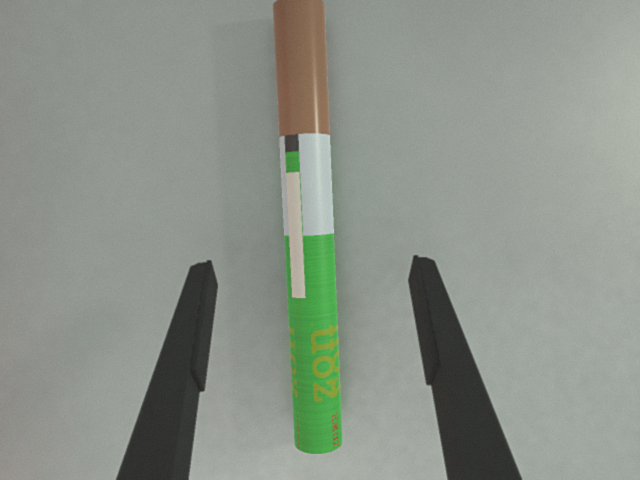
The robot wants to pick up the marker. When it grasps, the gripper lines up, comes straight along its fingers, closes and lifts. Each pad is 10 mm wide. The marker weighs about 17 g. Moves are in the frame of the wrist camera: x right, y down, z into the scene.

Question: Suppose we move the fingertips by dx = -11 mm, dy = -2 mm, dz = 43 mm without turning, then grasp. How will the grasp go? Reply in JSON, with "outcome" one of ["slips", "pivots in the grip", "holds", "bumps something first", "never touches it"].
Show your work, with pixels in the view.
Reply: Open fingertips: (208, 257) and (350, 254)
Their height above the table: 11 mm
Way in: clear.
The fingers overlap it by 12 mm from their tips.
Width at the pads: 15 mm
Once gripped, the pads press on it about 5° from head-on.
Weight: about 17 g
Center of mass: (308, 230)
The pads can hold that.
Answer: {"outcome": "holds"}
